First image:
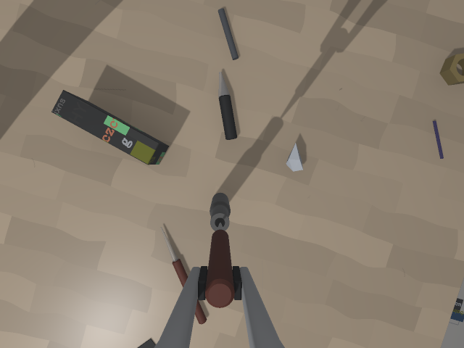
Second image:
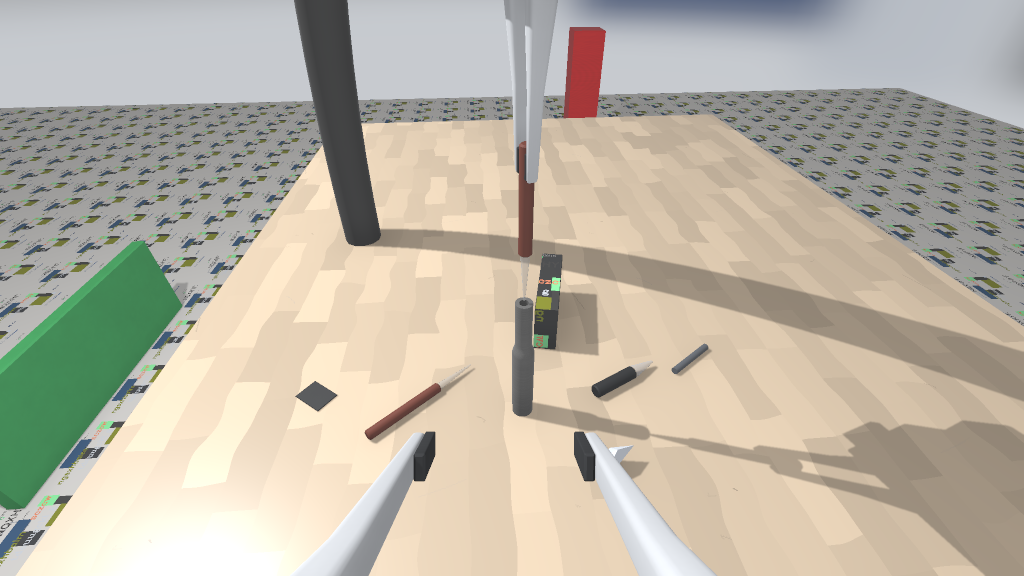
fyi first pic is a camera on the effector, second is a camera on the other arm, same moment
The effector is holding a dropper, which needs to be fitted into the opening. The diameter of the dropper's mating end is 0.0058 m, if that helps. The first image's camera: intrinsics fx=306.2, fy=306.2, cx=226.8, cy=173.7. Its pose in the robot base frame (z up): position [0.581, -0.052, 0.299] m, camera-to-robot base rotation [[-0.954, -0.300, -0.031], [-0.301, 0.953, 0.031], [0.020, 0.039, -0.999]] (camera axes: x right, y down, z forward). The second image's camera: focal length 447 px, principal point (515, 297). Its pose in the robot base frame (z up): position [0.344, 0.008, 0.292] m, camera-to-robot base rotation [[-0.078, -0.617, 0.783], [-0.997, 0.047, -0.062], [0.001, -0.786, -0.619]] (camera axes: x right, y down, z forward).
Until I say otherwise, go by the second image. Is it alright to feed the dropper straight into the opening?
Yes. It's lined up and straight, so slide it straight in.
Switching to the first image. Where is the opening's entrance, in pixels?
(219, 222)
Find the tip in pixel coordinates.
(220, 223)
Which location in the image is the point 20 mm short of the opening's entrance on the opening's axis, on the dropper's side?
(219, 229)
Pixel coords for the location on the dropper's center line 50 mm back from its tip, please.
(220, 245)
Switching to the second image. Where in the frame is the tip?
(524, 300)
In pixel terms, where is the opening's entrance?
(524, 302)
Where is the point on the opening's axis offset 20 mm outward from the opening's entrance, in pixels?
(524, 278)
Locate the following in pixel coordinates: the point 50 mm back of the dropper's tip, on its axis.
(525, 233)
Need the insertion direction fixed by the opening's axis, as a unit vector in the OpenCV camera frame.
[0.00, 0.79, 0.62]
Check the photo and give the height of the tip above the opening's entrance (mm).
2 mm
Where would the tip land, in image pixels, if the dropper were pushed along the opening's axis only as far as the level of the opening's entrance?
(524, 303)
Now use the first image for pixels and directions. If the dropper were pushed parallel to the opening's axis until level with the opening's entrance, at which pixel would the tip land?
(220, 222)
